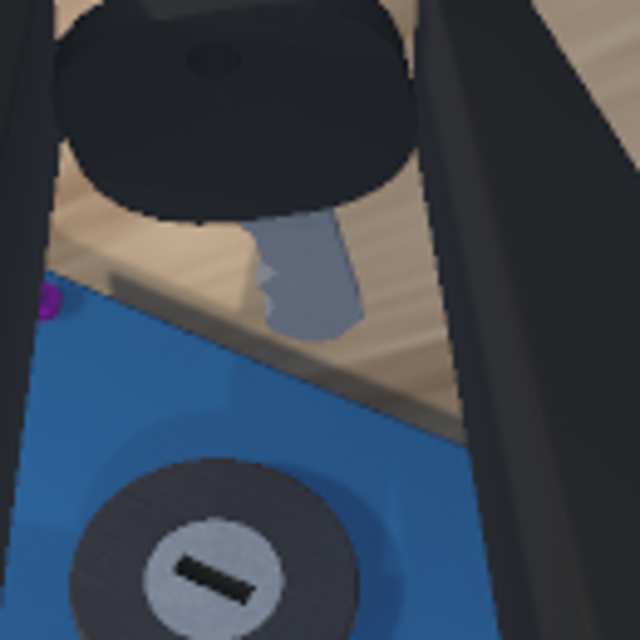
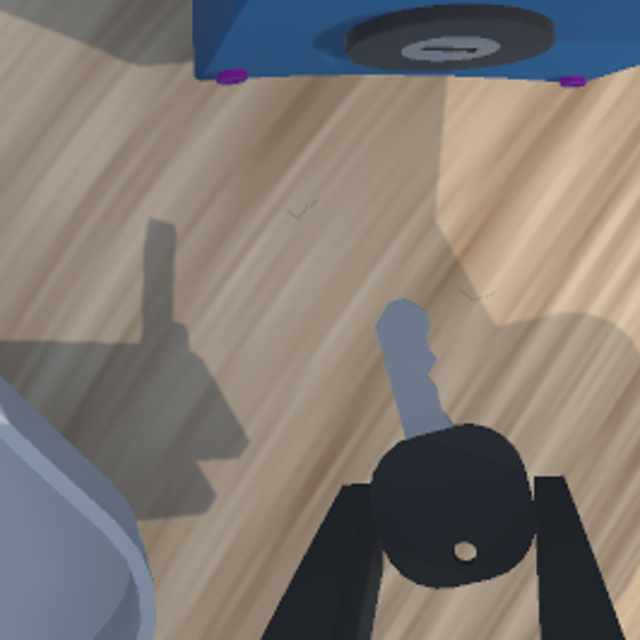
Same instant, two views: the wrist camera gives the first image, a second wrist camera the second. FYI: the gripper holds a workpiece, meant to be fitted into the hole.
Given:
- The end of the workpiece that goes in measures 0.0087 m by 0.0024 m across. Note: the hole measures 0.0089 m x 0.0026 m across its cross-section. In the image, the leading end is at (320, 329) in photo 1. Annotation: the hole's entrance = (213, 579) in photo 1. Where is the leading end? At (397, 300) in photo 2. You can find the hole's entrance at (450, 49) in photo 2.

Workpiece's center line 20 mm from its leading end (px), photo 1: (276, 212)
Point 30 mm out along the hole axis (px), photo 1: (201, 438)
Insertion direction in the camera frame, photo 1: [0.01, 0.72, 0.69]
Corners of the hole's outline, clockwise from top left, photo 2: (419, 50), (426, 45), (481, 48), (473, 52)
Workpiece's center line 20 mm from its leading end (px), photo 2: (429, 420)
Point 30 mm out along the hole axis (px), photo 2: (461, 242)
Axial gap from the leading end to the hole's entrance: 38.5 mm
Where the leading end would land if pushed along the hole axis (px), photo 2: (382, 64)
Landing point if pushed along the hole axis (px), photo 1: (315, 527)

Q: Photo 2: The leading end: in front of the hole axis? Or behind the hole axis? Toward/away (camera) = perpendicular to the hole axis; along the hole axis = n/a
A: Behind

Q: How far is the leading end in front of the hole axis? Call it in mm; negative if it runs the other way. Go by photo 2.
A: -7.3

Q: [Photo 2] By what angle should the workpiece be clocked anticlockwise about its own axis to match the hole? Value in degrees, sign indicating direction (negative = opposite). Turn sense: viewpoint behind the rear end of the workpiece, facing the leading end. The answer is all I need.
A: -28.7

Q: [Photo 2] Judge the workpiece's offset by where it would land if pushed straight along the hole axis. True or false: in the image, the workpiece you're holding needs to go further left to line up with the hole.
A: False

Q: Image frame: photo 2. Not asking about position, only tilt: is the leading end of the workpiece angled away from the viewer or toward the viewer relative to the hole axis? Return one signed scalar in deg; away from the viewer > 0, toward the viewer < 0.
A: 6.1

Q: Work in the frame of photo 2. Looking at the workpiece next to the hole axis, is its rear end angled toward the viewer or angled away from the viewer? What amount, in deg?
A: 6.1 degrees toward

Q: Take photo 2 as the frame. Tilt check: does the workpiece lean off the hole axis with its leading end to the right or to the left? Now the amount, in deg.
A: 10.7 degrees left

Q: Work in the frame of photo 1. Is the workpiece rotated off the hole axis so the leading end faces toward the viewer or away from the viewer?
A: Away

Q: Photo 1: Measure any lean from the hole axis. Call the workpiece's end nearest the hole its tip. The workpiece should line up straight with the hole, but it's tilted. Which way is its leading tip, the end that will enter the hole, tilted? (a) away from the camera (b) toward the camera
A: a
